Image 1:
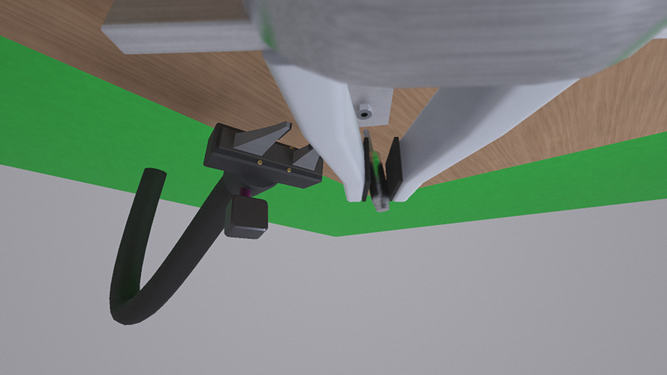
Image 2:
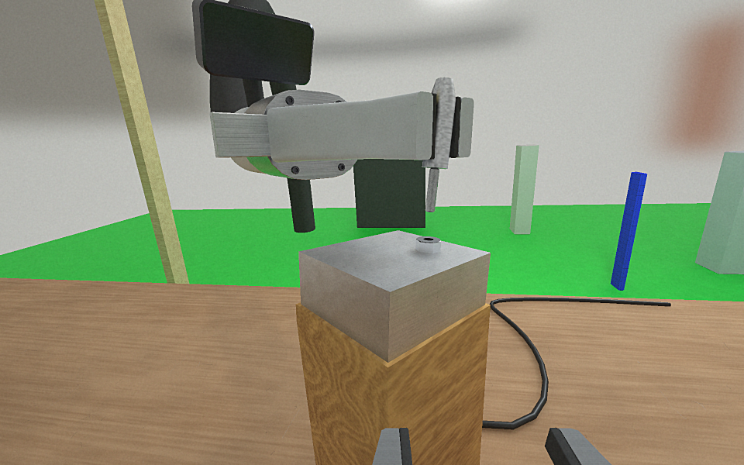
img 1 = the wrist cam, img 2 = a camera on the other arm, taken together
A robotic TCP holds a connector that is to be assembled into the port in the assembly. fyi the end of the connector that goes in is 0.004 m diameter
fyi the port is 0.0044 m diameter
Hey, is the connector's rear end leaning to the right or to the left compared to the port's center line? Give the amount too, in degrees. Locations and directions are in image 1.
Right, 6 degrees

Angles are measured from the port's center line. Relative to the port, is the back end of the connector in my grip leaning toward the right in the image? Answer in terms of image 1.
Yes

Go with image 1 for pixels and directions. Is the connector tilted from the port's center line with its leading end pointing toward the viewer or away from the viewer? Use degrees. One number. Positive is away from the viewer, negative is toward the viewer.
0
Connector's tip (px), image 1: (365, 130)
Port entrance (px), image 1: (364, 114)
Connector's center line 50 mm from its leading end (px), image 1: (382, 207)
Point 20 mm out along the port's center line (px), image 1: (366, 142)
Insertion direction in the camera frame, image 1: [-0.04, -0.93, 0.36]
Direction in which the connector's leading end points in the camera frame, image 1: [-0.13, -0.92, 0.37]
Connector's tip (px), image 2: (429, 212)
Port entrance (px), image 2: (428, 239)
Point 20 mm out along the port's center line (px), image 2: (431, 192)
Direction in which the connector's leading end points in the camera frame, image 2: [-0.08, 0.98, 0.16]
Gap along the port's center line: 11.7 mm
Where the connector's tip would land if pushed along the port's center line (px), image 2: (428, 239)
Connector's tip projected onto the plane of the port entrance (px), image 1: (364, 114)
